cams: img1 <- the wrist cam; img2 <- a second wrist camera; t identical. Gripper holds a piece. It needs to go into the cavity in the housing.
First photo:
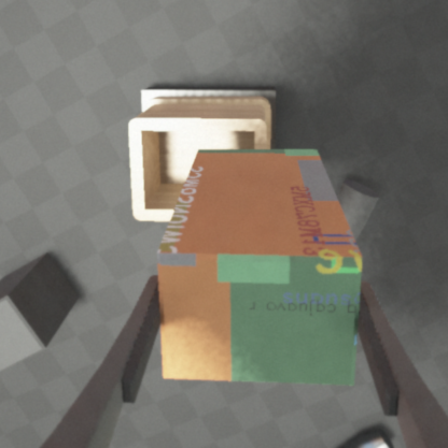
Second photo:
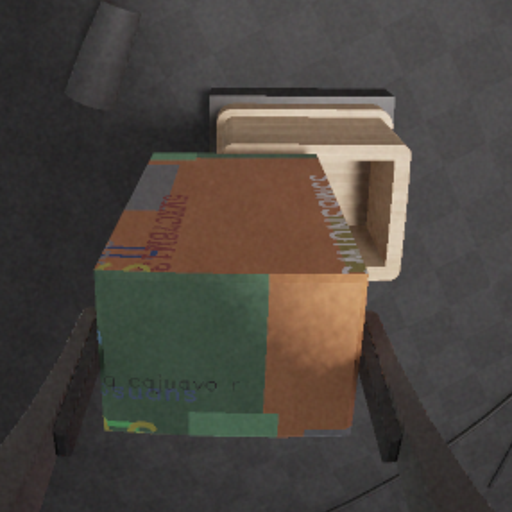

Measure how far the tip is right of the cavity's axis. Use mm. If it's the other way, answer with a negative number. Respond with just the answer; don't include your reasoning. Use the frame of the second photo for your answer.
-18.2
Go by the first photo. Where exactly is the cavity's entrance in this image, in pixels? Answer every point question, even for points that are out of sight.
[197, 171]
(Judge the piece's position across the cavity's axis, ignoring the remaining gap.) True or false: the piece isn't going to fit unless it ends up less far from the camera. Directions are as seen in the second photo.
False
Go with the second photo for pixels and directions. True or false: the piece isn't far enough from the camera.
True
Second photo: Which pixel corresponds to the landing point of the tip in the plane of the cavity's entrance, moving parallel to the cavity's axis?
[234, 200]
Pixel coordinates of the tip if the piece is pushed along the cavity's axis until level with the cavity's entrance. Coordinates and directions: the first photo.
[256, 183]
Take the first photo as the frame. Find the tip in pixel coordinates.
[256, 189]
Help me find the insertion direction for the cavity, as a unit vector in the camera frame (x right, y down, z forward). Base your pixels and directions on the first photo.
[0.08, -0.21, 0.97]
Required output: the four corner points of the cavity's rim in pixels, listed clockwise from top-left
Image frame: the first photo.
[140, 130], [254, 130], [254, 211], [144, 209]
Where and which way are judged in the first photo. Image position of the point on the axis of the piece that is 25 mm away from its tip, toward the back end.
[257, 224]
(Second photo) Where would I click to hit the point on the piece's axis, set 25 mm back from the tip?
[233, 251]
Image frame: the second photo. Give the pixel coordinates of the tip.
[234, 209]
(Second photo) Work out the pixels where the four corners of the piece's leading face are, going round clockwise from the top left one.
[158, 155], [312, 157], [307, 260], [159, 258]
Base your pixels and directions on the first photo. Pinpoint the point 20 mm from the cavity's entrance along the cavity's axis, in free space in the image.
[189, 192]
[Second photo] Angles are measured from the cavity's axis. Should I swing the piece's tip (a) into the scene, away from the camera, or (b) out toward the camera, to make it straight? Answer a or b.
b
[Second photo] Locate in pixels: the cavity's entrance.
[315, 215]
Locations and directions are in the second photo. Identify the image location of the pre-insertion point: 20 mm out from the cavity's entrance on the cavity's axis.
[325, 250]
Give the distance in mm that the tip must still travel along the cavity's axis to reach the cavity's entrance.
5.9 mm
